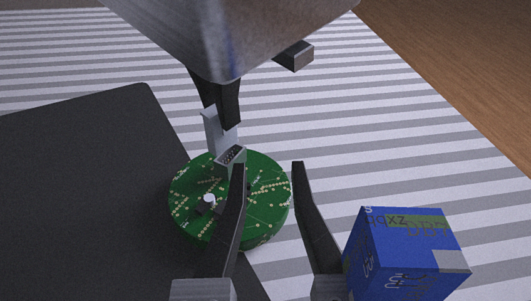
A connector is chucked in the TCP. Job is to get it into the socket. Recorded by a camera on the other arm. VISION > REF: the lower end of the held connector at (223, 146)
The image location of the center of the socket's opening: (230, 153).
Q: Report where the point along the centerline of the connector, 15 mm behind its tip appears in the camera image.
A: (221, 127)
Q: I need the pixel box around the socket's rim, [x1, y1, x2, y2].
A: [216, 142, 243, 165]
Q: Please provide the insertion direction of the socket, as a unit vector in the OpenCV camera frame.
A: [-0.03, 0.73, 0.69]
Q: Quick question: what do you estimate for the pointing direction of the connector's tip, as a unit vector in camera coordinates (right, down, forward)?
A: [-0.02, 0.70, 0.72]
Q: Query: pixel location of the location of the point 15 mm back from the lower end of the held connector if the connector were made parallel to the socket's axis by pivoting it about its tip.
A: (221, 127)
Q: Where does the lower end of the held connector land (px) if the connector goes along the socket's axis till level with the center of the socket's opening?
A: (224, 156)
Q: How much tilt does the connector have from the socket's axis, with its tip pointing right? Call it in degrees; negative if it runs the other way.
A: +0.8
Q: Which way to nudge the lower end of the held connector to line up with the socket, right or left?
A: Right
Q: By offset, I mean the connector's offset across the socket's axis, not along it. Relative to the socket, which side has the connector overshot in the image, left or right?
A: Left
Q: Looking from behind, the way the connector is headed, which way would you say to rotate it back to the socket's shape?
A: Counterclockwise.
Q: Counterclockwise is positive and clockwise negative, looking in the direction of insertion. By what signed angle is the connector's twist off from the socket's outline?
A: -14.2°
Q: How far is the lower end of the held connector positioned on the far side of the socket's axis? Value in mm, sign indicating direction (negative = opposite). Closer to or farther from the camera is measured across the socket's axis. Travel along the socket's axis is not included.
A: -2.5
